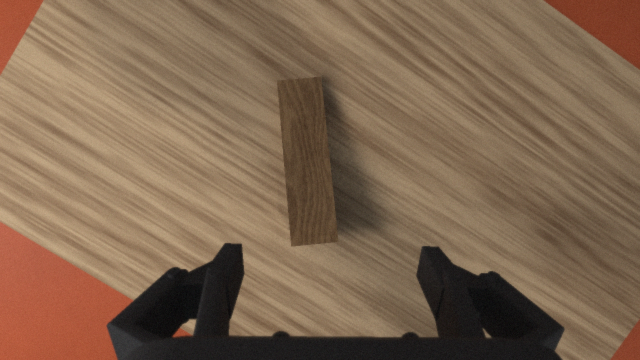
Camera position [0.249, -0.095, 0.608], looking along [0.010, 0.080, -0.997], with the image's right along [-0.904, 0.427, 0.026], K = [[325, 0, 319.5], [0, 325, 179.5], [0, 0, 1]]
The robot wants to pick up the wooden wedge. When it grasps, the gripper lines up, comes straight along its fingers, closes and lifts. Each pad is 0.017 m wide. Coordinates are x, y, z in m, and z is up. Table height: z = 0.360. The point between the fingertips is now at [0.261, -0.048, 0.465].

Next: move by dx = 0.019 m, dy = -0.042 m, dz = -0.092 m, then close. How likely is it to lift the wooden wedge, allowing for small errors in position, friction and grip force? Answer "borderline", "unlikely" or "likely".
borderline

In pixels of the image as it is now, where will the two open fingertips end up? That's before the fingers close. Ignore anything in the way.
[220, 178] and [330, 180]

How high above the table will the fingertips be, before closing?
0.013 m

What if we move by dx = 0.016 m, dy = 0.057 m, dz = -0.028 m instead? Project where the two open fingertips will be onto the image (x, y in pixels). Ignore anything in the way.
[273, 347] and [416, 348]

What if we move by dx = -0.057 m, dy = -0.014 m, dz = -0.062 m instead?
[335, 169] and [458, 172]

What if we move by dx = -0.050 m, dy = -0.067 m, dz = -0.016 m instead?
[281, 80] and [444, 84]

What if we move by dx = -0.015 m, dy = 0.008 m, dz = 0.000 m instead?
[280, 260] and [455, 263]
